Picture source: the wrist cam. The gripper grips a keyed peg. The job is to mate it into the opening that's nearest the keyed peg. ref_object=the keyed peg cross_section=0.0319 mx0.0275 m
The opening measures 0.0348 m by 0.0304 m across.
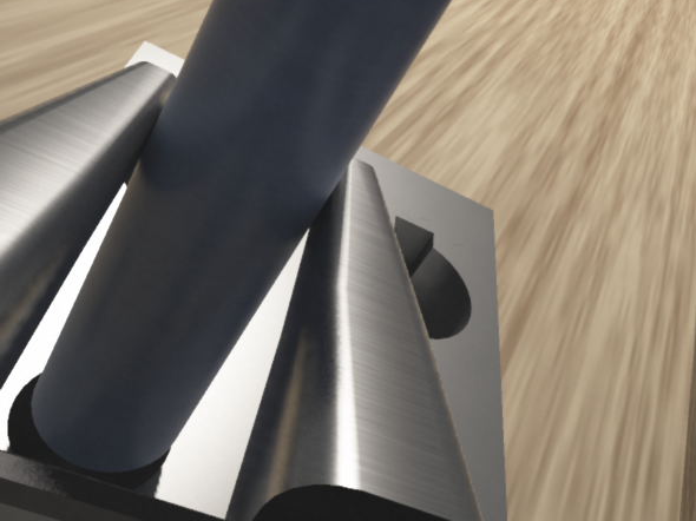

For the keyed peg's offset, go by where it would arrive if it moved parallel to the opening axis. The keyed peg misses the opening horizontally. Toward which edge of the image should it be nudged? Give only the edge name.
left
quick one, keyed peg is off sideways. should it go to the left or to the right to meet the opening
to the left
